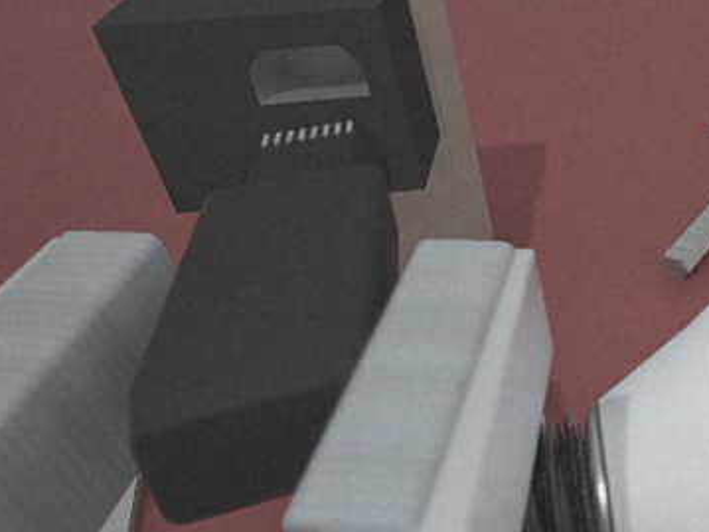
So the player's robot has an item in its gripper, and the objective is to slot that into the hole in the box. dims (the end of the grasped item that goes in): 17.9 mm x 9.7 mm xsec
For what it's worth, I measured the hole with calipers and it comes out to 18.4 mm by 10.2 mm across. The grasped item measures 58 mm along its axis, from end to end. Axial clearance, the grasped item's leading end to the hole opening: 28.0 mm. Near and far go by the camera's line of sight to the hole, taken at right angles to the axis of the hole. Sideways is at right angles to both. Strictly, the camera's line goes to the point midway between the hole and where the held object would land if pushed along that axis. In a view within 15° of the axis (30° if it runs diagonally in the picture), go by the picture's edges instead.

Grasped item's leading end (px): (317,156)
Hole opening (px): (307,74)
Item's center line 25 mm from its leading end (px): (301,250)
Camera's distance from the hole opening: 16.2 cm
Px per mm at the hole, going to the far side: 5.0
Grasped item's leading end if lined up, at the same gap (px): (251,165)
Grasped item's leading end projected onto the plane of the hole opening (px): (362,67)

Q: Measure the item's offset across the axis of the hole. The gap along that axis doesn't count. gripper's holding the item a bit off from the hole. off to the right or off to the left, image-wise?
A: to the right

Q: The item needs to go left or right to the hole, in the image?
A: Left

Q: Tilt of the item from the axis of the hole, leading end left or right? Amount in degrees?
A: Left, 6°

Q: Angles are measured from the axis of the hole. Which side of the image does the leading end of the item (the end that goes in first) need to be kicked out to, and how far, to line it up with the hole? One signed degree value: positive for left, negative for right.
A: -6°

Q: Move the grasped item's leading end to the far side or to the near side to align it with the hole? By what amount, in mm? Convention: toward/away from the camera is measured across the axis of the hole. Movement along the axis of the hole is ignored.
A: Far side, 6 mm

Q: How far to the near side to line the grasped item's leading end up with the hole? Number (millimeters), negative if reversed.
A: -6

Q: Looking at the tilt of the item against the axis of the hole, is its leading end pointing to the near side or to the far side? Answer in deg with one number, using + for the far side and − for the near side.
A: +11
